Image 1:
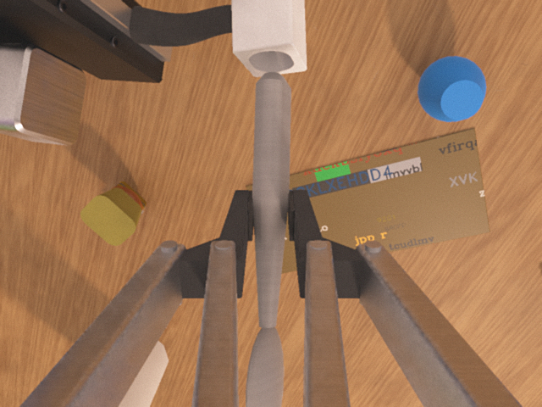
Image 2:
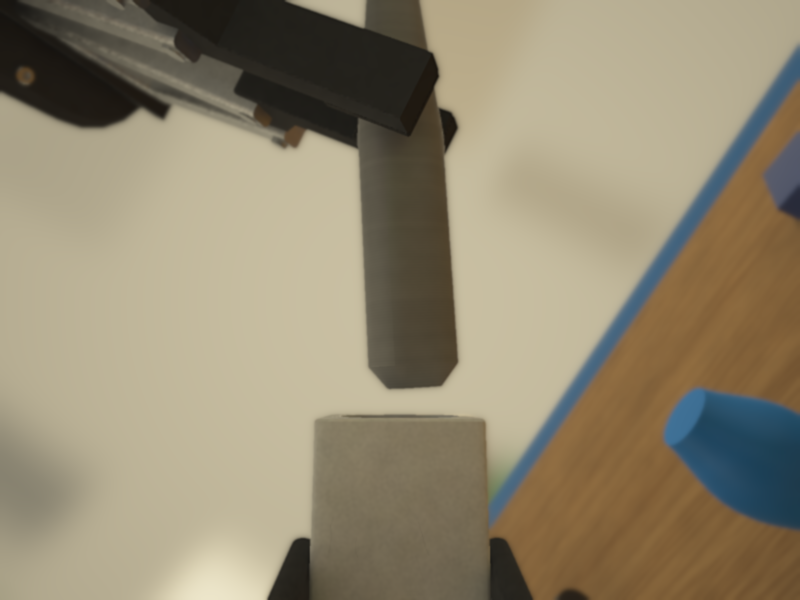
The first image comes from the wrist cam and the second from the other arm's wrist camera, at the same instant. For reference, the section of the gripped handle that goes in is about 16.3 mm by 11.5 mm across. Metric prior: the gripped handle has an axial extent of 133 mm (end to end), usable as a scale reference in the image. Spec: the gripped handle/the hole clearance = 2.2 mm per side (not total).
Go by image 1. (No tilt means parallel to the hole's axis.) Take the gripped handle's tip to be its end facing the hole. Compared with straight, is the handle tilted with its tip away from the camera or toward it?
It's tilted with its tip away from the camera.

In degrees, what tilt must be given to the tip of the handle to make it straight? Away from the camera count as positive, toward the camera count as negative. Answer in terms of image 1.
-2°

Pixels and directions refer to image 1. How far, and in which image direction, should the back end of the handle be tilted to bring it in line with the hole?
3° to the right

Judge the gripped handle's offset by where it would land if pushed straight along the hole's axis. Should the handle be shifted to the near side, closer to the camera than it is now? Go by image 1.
Yes

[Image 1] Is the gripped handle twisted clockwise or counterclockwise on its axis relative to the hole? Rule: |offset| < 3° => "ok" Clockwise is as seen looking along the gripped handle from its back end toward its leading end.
counterclockwise

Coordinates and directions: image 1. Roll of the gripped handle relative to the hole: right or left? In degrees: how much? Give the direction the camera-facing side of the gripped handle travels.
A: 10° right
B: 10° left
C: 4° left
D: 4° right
B

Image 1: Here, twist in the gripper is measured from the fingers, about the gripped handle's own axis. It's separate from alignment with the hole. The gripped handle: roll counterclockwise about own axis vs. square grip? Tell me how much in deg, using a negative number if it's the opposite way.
26
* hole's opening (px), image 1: [271, 62]
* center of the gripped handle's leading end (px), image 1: [273, 77]
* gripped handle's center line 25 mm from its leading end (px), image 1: [272, 141]
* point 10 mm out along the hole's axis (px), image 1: [272, 88]
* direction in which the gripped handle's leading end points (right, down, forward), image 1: [0.03, -0.99, 0.12]
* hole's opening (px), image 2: [400, 415]
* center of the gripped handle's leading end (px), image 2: [414, 388]
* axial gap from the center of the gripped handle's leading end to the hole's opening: 4.8 mm
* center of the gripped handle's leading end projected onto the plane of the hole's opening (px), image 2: [414, 415]
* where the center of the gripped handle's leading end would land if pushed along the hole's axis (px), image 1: [273, 64]
